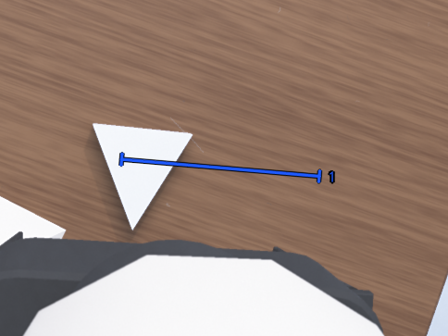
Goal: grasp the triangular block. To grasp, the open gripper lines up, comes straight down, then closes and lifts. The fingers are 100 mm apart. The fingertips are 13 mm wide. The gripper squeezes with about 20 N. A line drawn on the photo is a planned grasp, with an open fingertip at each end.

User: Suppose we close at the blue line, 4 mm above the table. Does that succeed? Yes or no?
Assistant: No
